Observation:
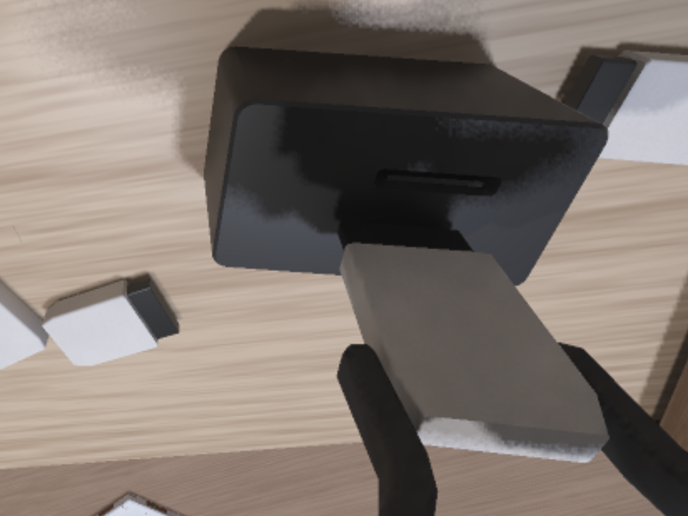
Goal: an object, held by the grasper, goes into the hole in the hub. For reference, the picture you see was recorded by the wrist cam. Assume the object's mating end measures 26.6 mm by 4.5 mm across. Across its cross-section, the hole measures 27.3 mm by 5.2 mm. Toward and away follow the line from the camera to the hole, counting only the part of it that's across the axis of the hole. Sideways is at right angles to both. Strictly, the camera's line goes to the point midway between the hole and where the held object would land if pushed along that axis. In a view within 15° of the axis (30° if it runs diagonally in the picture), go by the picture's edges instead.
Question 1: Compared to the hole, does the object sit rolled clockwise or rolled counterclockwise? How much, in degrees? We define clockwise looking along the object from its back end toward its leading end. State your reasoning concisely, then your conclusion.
Across its leading end, its midline runs from [338, 228] to [457, 236]
Matched to the hole, that would run from [338, 225] to [456, 239]
So it's rolled about 3° counterclockwise
=> Counterclockwise, 3 degrees
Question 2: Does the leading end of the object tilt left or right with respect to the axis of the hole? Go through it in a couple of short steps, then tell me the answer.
Leading end at [397, 232]
30 mm back along its center line: [458, 348]
If it were straight, that would be at [472, 346]
The difference has a component of 12.2 px left
At about 6.07 px/mm, that's 12.2 / 6.07 = 2.0 mm
Its back end leans asin(2.0 / 30) = 4° that way, so its leading end points right
=> Right
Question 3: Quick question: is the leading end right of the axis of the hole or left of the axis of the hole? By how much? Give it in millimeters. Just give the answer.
Left, 13.3 mm
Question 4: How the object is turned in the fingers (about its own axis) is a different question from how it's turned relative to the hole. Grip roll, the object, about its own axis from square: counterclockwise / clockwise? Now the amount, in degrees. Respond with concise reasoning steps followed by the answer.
Across its leading end, its midline runs from [338, 228] to [457, 236]
Square in the fingers, that would run from [338, 227] to [457, 236]
So it's rolled about 0°
=> 0 degrees
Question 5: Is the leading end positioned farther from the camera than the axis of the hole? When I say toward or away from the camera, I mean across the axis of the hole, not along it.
Yes
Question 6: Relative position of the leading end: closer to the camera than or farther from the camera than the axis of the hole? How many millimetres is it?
Farther, 5.9 mm
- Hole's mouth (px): [437, 182]
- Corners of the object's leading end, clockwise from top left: [339, 220], [460, 229], [454, 244], [336, 235]
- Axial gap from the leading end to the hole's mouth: 1.1 mm
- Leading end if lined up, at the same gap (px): [439, 185]
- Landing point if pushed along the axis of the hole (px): [395, 229]
